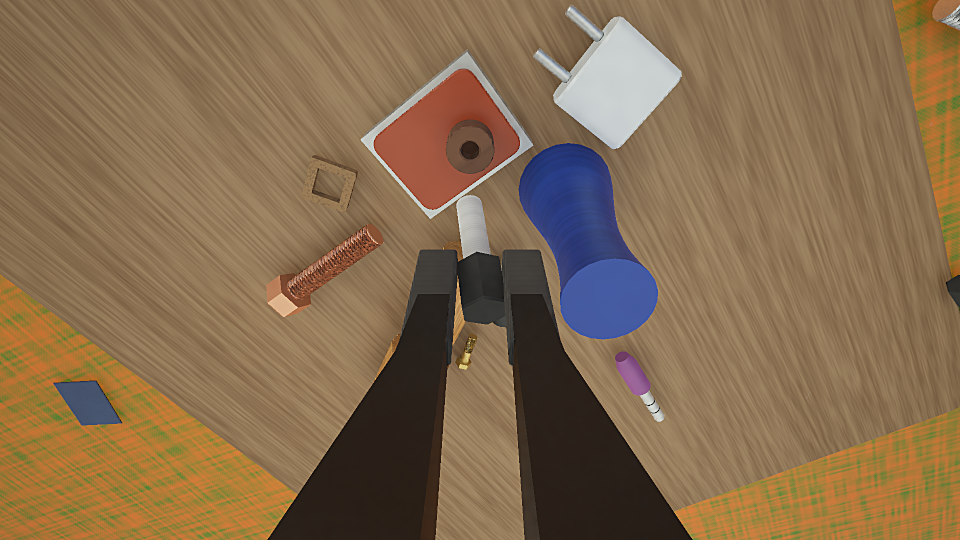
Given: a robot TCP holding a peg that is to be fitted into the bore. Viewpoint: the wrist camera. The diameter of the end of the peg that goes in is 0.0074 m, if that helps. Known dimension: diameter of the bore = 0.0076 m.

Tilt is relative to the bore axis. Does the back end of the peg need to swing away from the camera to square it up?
No

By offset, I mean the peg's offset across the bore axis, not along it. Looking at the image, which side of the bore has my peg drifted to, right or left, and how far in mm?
Right, 0.6 mm

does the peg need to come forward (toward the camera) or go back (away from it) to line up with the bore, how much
back, 4.1 mm

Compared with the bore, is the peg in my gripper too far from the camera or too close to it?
It's too close to the camera.

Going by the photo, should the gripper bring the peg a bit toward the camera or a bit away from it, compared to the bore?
A bit away from the camera, 4.1 mm.

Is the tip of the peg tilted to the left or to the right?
The tip is tilted to the left.
